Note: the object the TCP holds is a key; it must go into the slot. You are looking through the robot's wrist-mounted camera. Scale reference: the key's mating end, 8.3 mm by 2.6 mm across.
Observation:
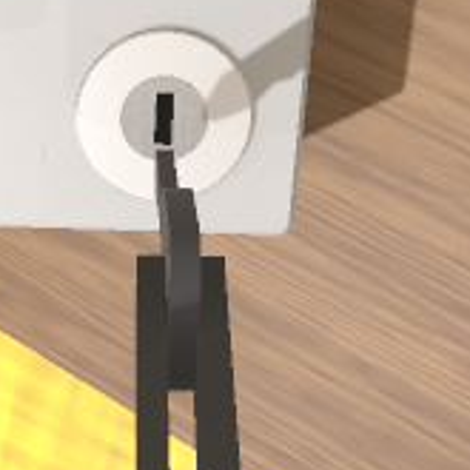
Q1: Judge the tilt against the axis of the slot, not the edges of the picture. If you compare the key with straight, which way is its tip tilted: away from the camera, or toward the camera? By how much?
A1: Toward the camera, 2.5 degrees
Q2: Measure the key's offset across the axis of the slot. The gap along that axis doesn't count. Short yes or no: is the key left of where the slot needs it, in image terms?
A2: Yes
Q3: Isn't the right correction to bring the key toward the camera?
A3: Yes
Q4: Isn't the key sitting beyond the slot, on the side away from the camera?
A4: Yes
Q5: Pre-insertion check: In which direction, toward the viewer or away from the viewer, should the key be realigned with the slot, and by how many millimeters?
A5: Toward the viewer, 4.8 mm
